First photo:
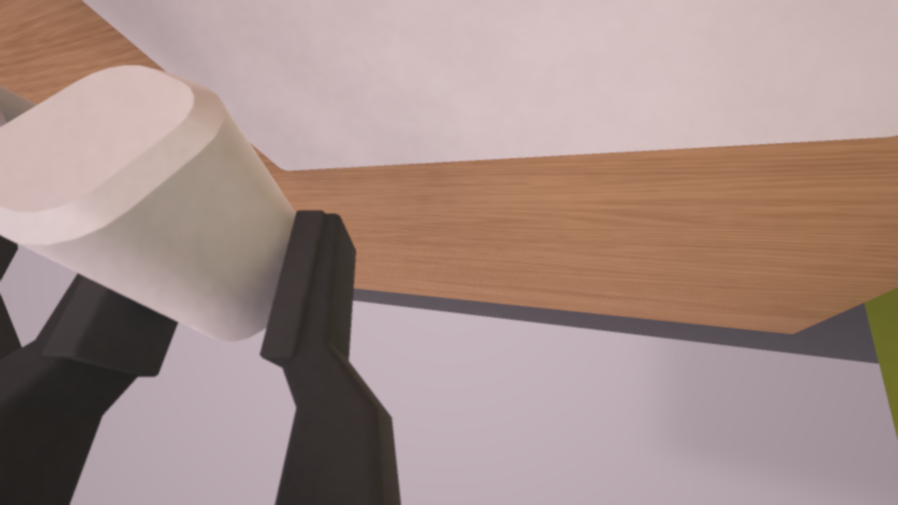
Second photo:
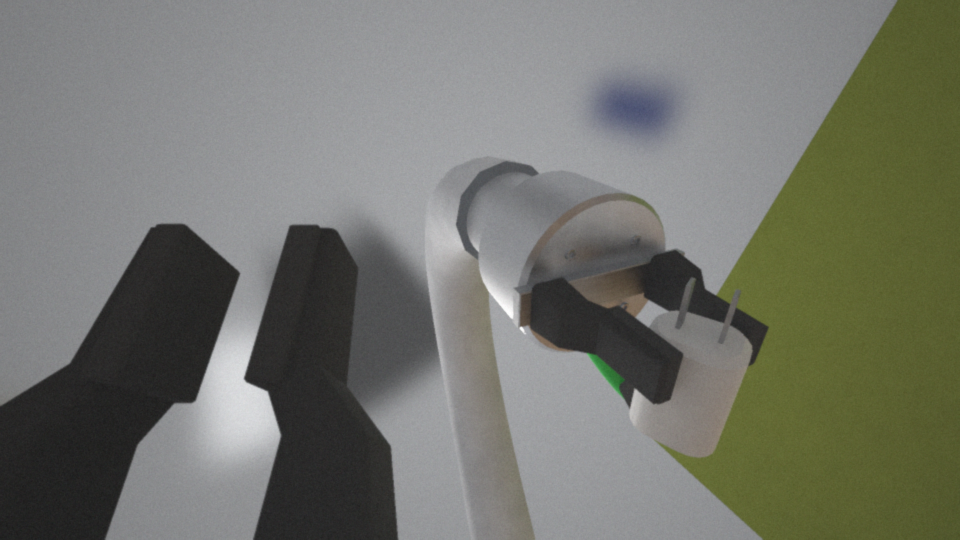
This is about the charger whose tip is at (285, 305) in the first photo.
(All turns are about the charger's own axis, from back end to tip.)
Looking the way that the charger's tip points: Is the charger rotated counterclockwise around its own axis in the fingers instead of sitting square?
No
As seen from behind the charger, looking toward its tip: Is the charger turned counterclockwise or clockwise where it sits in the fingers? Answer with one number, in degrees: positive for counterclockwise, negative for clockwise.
-29
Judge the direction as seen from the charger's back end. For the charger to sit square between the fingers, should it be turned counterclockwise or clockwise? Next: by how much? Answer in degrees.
Counterclockwise, 29°
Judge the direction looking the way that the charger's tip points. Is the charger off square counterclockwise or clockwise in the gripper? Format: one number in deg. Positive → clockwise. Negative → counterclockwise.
29
